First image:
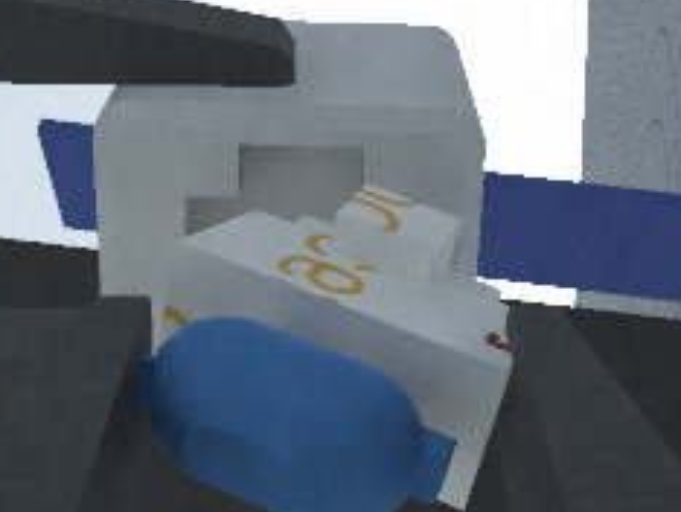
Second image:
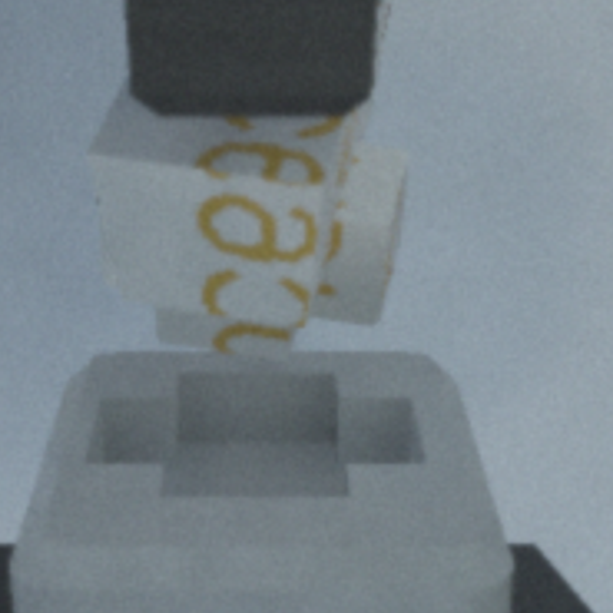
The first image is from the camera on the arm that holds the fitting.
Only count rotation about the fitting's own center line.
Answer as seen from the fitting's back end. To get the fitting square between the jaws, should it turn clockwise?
no
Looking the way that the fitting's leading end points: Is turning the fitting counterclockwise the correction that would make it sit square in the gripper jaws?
yes
